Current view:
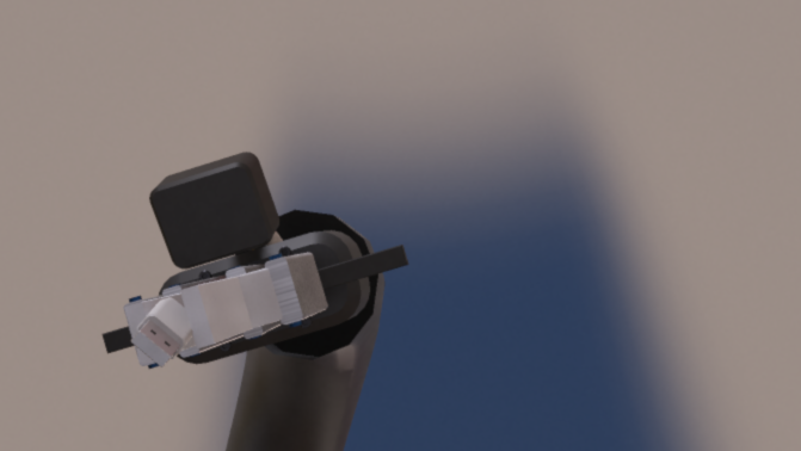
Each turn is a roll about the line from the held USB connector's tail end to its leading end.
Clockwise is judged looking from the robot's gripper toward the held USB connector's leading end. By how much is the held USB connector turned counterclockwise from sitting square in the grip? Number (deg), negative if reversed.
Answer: -31

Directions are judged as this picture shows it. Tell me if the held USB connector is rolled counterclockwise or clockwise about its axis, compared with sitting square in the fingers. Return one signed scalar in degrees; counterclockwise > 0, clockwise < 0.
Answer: 31

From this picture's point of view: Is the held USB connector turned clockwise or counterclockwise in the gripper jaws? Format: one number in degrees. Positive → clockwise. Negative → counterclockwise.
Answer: -31

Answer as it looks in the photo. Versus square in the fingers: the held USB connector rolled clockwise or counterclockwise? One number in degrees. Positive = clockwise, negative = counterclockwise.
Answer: -31
